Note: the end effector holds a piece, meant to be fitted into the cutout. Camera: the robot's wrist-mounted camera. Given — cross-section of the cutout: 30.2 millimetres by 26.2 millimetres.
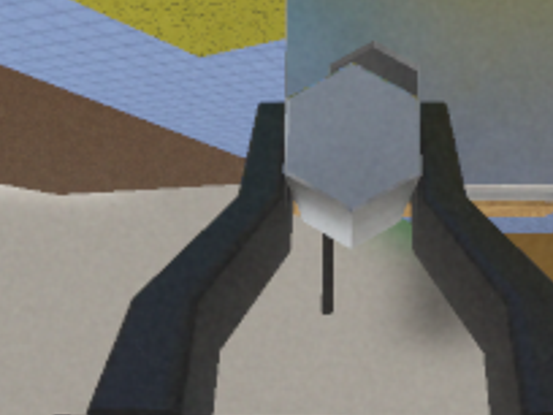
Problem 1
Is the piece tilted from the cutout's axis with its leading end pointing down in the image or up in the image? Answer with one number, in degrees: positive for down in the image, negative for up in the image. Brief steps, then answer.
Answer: Leading end at (351, 195)
50 mm back along its center line: (352, 146)
If it were straight, that would be at (351, 157)
The difference has a component of 11.8 px up in the image
At about 4.91 px/mm, that's 11.8 / 4.91 = 2.4 mm
Its back end leans asin(2.4 / 50) = 3° that way, so its leading end points down in the image
So: 3
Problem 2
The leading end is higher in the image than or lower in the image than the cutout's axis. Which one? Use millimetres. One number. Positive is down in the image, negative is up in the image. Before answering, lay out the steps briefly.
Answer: Leading end at (351, 195), cutout at (374, 89)
Gap along the axis ≈ 8.6 mm
Pushed straight in, it lands at (351, 199)
Its miss has a component of 110.4 px down in the image
Scale that way ≈ 3.39 px/mm
Offset = 110.4 / 3.39 = 32.6 mm
So: 32.6
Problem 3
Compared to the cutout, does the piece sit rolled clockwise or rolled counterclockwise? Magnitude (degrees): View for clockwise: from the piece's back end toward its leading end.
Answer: 0 degrees
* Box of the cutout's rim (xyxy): [329, 43, 419, 136]
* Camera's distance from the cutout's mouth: 20.1 cm
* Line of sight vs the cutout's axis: 17 degrees
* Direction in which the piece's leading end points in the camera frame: [0.01, 0.23, 0.97]
